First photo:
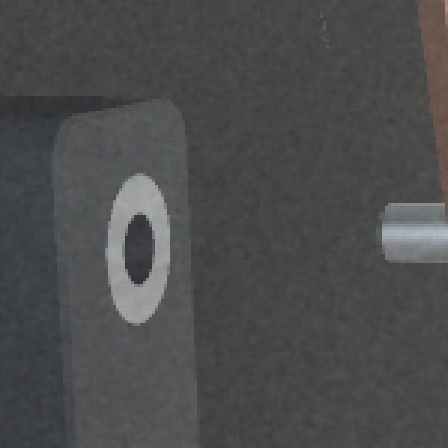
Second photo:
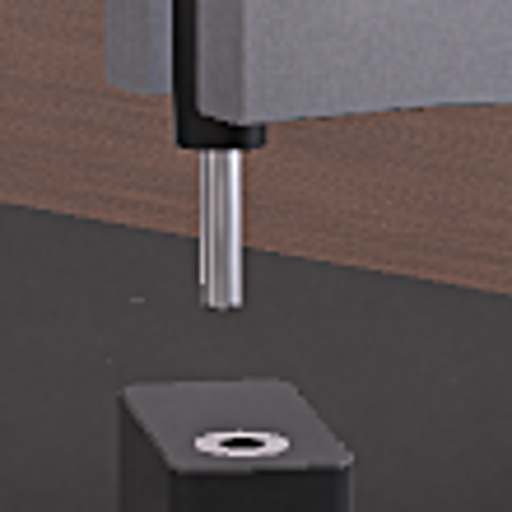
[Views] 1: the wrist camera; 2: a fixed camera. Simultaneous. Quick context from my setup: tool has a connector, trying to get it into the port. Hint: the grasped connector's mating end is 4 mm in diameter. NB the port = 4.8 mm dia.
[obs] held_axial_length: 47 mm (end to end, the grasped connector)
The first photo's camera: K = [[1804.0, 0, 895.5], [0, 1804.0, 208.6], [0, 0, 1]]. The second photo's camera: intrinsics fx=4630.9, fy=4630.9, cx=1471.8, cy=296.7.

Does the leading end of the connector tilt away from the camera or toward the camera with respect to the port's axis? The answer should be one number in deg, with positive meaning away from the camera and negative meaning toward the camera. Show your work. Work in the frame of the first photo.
If it were straight, the connector would be seen about 74° from end-on
It's seen about 75° from end-on
Its rear end leans 75 - 74 = 1° away from the camera, so its leading end points toward the camera
Answer: -1

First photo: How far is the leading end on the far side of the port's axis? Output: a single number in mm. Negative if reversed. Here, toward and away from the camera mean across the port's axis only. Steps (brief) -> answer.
The first photo: leading end at [381, 232], port at [139, 249]
The second photo: leading end at [220, 307], port at [242, 443]
Let g be the gap along the axis, d the offset away from the first photo's camera, and s the offset downward in the first photo
s ≈ -1.4 mm
In the first photo it looks 15.2 mm out along the axis: 0.92 g + 0.39 d = 15.2
In the second photo it looks -2.5 mm across the axis (right is positive): -1.0 d - 0.02 s = -2.5
Solving: g = 15.5 mm, d = 2.5 mm
Answer: +2.5
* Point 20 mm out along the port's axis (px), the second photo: [245, 263]
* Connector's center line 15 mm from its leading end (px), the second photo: [220, 170]
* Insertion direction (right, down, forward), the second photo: [-0.07, 0.97, 0.22]
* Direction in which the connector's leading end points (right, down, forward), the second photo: [-0.06, 0.97, 0.23]
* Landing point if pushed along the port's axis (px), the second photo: [218, 447]
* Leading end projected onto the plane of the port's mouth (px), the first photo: [155, 228]

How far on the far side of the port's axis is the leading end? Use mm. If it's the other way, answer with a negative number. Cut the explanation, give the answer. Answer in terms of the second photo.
-1.4

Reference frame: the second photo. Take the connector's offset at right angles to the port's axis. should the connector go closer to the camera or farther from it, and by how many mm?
farther from the camera, 1.4 mm
